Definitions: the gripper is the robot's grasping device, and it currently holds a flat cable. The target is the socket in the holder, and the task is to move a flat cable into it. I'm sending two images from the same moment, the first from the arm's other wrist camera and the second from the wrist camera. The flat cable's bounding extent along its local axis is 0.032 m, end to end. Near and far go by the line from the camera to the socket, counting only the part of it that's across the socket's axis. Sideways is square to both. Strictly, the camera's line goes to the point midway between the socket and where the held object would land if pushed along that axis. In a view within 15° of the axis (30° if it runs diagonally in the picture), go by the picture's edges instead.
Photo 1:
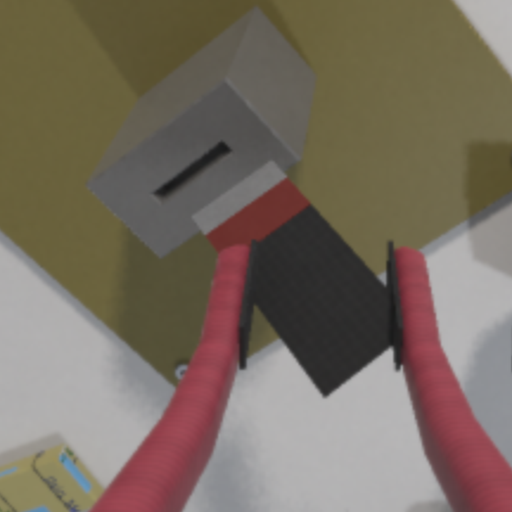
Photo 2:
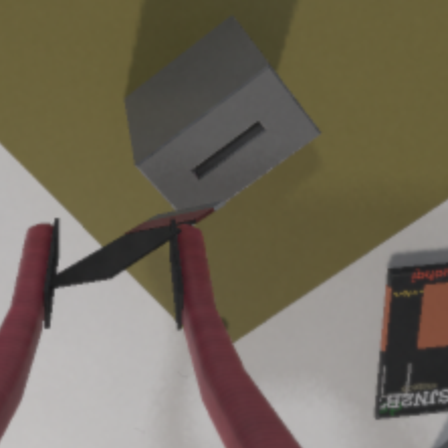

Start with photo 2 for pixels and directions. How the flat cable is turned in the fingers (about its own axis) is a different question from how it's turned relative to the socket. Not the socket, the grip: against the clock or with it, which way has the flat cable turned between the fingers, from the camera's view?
against
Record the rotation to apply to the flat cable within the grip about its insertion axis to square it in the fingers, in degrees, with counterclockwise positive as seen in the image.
-22°
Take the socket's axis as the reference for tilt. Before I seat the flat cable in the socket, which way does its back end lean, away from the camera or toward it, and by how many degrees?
Toward the camera, by 23 degrees.
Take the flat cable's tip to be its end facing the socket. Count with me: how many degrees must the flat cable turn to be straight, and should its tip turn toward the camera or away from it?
23 degrees, toward the camera.
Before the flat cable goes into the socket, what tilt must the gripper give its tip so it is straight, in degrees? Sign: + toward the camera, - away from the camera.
+23°
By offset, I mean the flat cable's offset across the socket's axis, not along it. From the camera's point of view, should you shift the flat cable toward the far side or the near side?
The near side
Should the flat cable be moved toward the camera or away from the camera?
toward the camera
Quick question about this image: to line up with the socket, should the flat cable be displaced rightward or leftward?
It should be displaced rightward.
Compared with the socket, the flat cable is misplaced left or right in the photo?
Left
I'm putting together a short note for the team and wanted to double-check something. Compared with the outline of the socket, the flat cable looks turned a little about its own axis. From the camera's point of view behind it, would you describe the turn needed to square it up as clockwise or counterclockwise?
Counterclockwise
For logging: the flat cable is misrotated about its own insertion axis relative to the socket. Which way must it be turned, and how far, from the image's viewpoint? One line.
counterclockwise 16 degrees
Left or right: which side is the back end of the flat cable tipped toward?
Left
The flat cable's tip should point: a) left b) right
a
